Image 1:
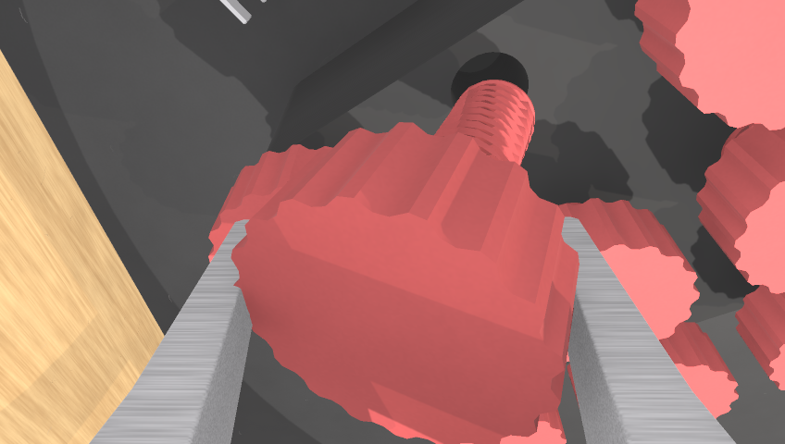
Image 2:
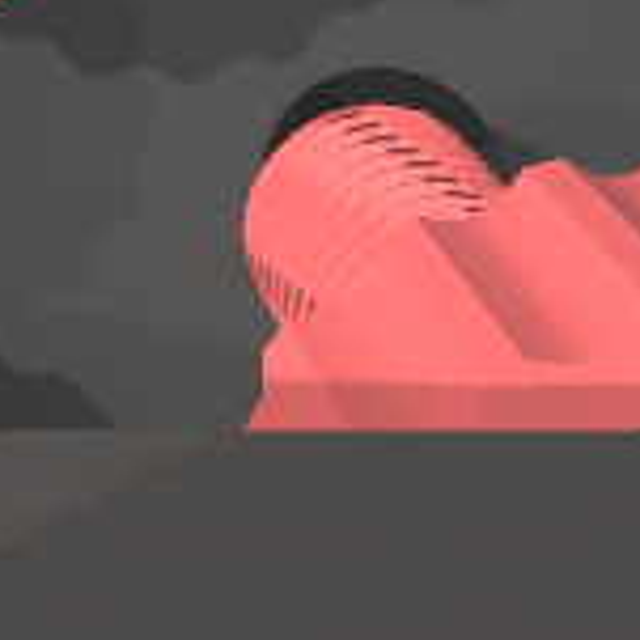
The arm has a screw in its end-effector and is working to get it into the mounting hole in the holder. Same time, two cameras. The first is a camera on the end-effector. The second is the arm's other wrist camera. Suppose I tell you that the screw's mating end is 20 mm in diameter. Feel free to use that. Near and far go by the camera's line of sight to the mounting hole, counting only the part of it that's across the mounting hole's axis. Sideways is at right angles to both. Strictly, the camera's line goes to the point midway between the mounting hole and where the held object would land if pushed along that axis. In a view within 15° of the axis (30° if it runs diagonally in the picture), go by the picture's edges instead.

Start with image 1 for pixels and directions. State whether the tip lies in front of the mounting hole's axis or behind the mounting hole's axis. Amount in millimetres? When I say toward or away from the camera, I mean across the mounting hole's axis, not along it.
1 mm behind

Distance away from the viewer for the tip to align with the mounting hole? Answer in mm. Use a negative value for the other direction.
-1

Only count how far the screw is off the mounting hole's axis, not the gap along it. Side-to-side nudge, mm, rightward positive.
1 mm

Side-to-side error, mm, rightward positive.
-1 mm

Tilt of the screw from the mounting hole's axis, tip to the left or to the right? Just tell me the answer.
Right
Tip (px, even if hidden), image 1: (495, 116)
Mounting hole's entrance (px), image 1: (489, 90)
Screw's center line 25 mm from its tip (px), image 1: (469, 167)
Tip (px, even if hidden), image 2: (365, 219)
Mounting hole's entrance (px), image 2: (383, 183)
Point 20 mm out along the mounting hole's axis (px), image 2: (351, 275)
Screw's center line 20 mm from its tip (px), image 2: (434, 317)
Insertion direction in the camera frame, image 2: [0.00, -0.30, 0.95]
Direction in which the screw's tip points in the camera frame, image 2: [-0.36, -0.29, 0.89]
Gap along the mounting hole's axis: 12 mm
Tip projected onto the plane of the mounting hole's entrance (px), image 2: (383, 166)
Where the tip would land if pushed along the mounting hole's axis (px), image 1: (488, 95)
